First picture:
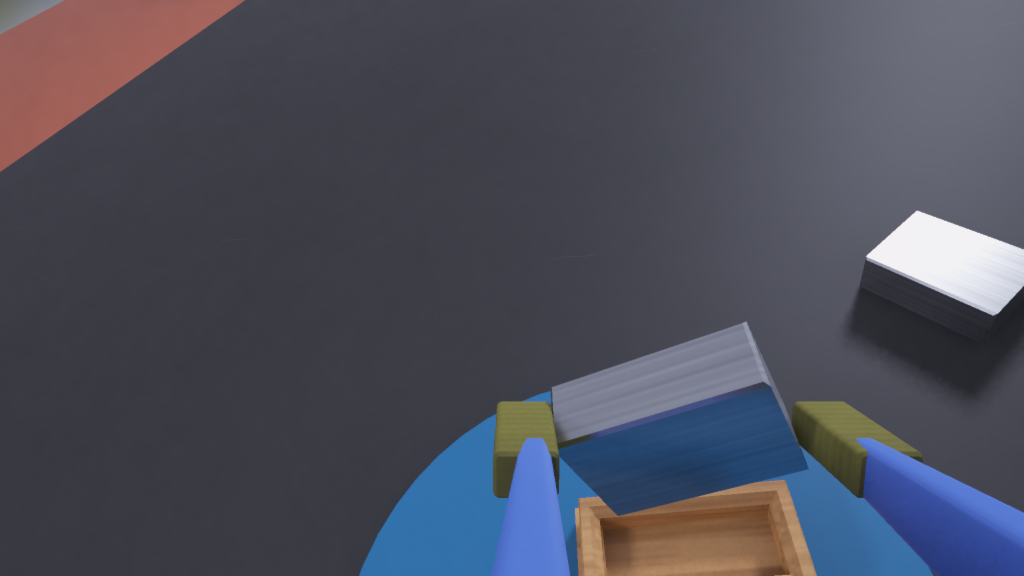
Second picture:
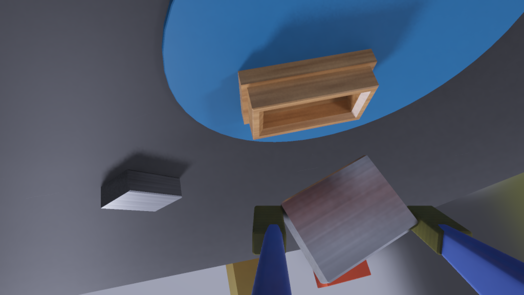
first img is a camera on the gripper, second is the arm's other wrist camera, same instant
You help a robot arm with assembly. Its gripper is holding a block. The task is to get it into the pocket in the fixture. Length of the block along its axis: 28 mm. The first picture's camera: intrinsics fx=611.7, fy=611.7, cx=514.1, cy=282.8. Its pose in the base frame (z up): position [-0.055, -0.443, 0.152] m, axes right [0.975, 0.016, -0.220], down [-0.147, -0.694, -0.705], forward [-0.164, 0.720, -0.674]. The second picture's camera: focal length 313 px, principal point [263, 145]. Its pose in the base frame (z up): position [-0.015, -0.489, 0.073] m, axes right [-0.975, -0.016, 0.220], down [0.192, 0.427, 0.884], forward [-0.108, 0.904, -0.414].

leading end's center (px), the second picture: [321, 183]

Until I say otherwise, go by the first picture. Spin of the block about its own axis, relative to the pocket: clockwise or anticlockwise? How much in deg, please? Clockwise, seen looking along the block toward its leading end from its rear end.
anticlockwise, 1°
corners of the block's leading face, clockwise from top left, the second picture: [281, 202], [363, 155], [355, 166], [279, 210]
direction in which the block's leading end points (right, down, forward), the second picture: [-0.50, -0.79, 0.37]
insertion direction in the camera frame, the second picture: [-0.22, -0.88, 0.41]
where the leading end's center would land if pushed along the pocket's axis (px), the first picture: [703, 524]
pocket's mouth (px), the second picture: [312, 115]
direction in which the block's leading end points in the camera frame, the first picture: [0.50, 0.63, 0.60]
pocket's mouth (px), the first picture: [688, 540]
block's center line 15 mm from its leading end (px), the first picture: [674, 424]

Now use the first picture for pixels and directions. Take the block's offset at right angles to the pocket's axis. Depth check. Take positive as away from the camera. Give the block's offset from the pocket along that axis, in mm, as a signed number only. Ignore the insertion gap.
+3.8

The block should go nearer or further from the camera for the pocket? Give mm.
Nearer, 3.8 mm.

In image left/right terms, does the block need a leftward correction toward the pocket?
Yes

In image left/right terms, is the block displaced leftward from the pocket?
No
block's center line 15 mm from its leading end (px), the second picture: [346, 220]
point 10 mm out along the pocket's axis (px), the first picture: [687, 519]

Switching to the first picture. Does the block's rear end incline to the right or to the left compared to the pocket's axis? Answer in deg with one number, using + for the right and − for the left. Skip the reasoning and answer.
-17

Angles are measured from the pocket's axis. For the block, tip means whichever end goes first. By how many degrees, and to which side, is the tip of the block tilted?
17° to the right
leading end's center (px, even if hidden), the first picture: [701, 463]
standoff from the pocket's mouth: 25.6 mm
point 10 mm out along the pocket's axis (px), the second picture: [319, 138]
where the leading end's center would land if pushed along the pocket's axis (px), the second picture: [301, 121]
